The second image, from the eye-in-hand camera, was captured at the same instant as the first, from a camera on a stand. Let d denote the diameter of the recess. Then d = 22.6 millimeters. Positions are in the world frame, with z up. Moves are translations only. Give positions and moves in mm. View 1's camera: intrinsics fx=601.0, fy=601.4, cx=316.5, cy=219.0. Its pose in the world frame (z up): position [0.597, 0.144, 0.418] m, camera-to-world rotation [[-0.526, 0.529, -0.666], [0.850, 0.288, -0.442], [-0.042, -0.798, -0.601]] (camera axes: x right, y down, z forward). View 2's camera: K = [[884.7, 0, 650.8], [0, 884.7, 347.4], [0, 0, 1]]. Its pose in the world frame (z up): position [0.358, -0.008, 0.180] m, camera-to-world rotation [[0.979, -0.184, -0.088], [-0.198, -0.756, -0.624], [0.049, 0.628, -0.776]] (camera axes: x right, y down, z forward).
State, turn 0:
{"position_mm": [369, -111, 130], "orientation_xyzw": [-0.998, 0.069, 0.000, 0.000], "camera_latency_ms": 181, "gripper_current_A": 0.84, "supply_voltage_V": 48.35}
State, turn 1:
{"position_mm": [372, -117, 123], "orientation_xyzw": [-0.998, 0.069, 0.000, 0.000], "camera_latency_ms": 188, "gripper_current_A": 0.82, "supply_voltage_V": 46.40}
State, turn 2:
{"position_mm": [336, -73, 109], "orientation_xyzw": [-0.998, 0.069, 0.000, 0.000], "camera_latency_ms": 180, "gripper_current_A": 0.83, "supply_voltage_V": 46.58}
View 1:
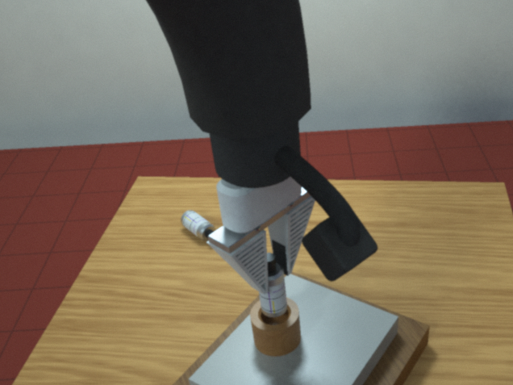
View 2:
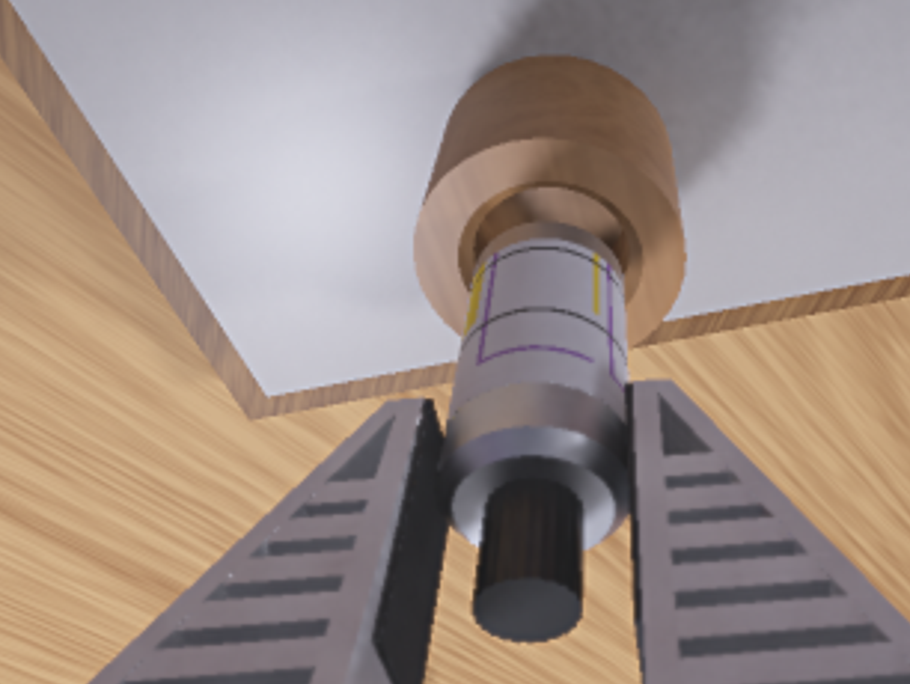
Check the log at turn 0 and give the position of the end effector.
[369, -111, 130]
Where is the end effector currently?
[336, -73, 109]
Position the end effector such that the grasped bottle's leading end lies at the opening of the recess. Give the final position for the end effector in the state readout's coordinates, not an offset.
[336, -73, 105]
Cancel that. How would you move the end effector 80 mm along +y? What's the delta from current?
[0, 80, 0]
